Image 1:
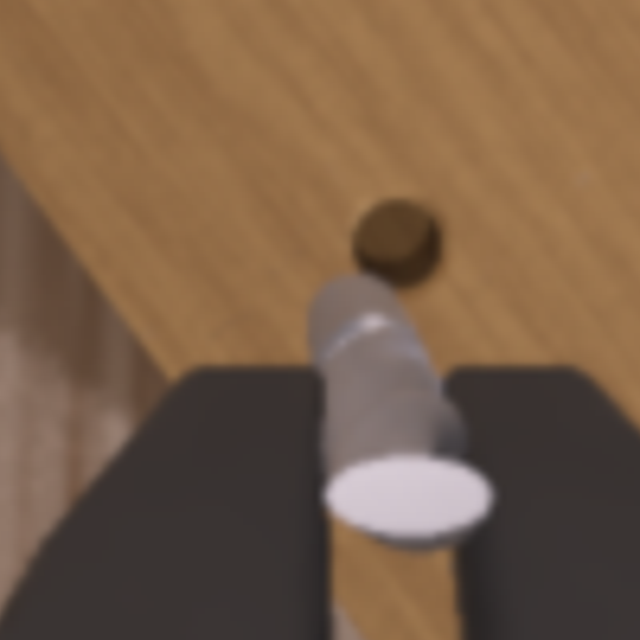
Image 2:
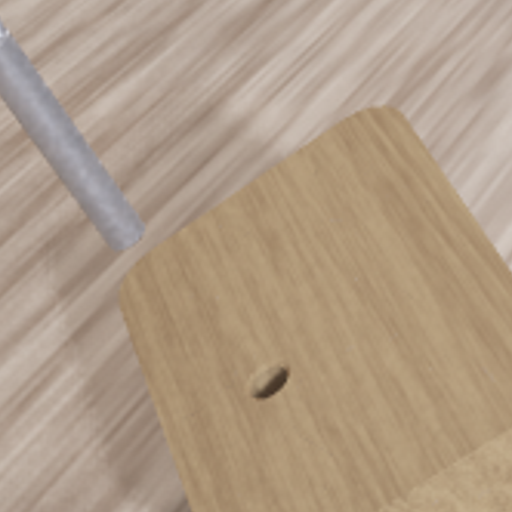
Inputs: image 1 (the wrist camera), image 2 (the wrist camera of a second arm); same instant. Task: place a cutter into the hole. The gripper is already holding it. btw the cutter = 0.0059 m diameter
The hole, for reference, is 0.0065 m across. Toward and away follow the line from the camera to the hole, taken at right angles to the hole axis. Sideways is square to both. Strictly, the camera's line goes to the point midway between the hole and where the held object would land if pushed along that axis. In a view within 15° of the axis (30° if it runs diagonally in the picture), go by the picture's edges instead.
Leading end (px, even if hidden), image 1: (355, 323)
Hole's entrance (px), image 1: (397, 246)
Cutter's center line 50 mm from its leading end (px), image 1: (382, 412)
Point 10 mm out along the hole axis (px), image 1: (403, 264)
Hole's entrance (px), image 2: (267, 380)
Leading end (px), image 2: (129, 238)
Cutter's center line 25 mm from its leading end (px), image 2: (31, 101)
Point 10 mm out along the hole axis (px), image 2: (234, 337)
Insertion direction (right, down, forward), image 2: [0.52, 0.55, 0.65]
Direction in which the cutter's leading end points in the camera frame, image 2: [0.50, 0.60, 0.62]
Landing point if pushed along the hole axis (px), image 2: (245, 385)
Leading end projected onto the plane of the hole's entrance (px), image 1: (343, 256)
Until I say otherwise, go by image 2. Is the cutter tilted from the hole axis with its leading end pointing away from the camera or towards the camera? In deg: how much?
Towards, 2.5°
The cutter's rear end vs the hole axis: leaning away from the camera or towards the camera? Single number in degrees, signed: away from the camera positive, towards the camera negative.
2.5
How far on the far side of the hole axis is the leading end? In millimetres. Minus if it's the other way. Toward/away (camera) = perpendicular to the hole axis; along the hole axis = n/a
2
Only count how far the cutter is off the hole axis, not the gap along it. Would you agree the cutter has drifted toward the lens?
No
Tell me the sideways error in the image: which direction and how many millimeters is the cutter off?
Left, 3 mm
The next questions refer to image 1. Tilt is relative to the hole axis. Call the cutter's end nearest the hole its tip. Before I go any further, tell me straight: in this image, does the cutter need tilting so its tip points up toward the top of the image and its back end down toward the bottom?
Yes
